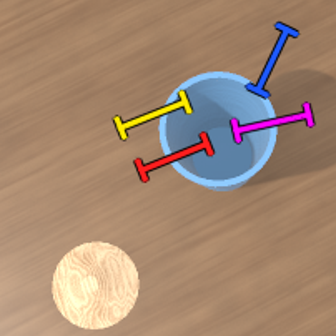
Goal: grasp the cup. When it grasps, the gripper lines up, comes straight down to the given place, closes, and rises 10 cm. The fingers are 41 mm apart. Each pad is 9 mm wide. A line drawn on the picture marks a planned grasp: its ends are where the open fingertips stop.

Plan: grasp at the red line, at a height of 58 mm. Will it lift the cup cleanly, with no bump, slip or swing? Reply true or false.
true
